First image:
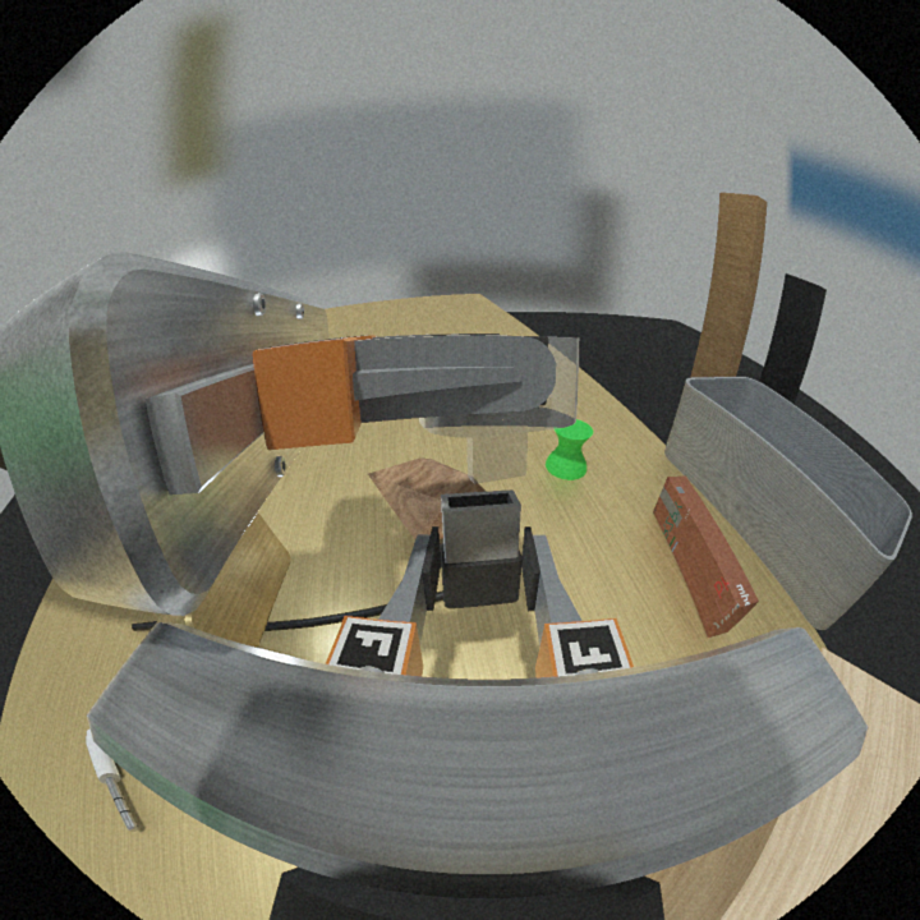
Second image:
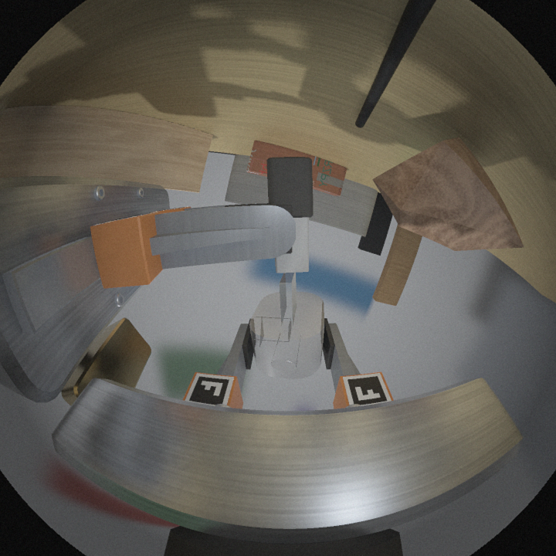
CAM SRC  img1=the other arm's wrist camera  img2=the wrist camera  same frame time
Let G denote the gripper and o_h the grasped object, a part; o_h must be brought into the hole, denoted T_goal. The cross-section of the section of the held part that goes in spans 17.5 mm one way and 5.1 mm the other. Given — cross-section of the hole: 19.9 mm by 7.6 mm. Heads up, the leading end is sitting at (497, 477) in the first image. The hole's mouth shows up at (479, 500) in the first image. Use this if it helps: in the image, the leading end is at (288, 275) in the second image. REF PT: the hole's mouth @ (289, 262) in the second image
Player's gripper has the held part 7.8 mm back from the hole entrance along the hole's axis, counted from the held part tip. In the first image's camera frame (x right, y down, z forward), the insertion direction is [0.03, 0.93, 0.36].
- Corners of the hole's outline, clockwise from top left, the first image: (447, 496), (508, 492), (513, 503), (449, 508)
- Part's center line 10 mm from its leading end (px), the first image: (497, 445)
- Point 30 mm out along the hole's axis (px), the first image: (479, 406)
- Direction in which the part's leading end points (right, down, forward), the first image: [0.03, 0.94, 0.34]
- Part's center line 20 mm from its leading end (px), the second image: (289, 313)
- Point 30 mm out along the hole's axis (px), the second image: (290, 323)
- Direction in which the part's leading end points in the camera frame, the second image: [-0.05, -0.93, -0.36]
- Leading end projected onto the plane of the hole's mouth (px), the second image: (287, 258)
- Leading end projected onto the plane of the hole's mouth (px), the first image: (497, 499)
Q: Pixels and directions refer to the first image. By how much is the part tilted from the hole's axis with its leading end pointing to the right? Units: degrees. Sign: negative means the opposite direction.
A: 0
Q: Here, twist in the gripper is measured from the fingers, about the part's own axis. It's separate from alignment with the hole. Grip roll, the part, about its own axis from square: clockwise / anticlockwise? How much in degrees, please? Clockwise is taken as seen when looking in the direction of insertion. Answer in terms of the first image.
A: 8 degrees anticlockwise
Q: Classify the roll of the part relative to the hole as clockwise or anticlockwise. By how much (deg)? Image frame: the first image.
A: 12 degrees anticlockwise
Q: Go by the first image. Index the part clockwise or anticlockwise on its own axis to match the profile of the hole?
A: Clockwise
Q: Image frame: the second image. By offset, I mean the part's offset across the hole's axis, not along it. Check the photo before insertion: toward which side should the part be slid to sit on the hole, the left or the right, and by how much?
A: The right, 0.8 mm
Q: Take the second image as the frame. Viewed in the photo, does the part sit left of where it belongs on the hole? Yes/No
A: Yes
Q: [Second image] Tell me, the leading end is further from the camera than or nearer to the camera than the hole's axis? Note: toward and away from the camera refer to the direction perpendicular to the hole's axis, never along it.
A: Further
